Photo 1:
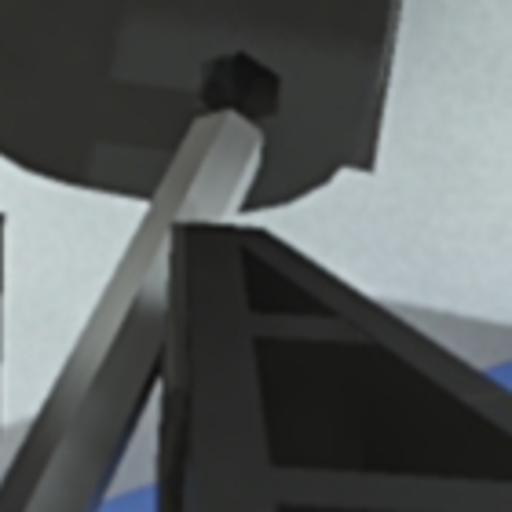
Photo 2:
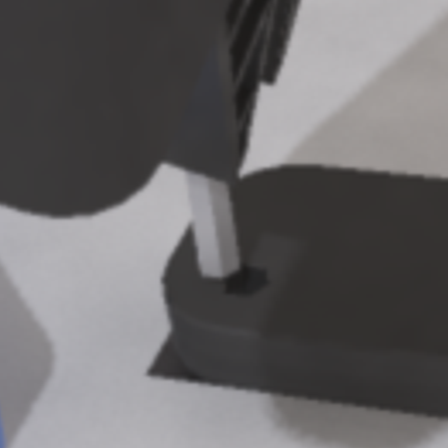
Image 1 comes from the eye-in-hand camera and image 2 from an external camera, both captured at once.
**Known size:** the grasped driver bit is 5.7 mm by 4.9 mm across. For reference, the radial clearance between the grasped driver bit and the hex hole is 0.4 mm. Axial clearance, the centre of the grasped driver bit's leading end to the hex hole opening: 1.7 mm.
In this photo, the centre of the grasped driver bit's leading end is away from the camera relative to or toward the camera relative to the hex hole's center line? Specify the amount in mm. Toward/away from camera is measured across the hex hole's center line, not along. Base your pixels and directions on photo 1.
away, 3.2 mm
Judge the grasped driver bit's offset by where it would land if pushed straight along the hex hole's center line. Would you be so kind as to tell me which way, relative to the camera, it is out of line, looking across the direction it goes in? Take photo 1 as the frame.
Away from the camera
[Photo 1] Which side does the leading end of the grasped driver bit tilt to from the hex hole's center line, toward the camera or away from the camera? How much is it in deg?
away, 1°
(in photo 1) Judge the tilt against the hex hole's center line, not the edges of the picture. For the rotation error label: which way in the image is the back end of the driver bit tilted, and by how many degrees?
Left, 2°
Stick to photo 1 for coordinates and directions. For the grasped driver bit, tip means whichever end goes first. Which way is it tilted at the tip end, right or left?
right
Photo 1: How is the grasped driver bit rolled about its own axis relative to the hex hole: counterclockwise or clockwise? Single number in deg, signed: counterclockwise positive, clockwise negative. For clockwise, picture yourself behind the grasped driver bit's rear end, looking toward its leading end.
0
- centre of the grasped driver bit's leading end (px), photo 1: [228, 139]
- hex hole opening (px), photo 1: [237, 90]
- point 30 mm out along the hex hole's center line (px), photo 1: [122, 359]
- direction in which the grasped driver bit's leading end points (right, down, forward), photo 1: [0.36, -0.57, 0.74]
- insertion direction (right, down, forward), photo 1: [0.33, -0.60, 0.73]
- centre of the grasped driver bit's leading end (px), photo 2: [219, 266]
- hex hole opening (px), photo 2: [245, 279]
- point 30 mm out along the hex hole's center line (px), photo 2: [205, 90]
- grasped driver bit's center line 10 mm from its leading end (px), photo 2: [210, 204]
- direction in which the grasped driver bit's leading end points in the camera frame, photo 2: [0.13, 0.79, 0.60]
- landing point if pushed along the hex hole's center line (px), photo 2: [222, 276]
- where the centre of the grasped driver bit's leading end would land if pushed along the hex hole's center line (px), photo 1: [233, 127]
